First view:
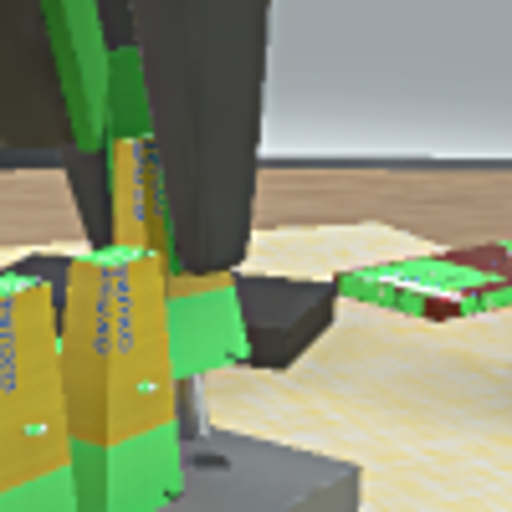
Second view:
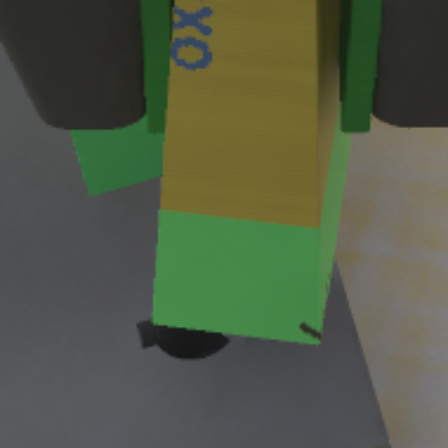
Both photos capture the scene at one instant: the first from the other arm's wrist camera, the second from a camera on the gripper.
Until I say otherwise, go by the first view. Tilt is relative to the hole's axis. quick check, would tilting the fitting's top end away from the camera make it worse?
yes
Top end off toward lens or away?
away
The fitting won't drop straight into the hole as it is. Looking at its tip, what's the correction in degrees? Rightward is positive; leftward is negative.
-8°
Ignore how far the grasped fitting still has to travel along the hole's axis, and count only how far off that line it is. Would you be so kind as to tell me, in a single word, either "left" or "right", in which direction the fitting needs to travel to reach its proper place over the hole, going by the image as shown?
right
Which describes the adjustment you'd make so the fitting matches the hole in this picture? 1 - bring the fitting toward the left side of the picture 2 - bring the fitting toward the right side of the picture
2
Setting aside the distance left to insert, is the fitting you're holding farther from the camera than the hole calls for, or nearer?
Farther
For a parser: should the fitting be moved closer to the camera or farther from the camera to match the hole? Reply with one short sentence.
It should be moved closer to the camera.
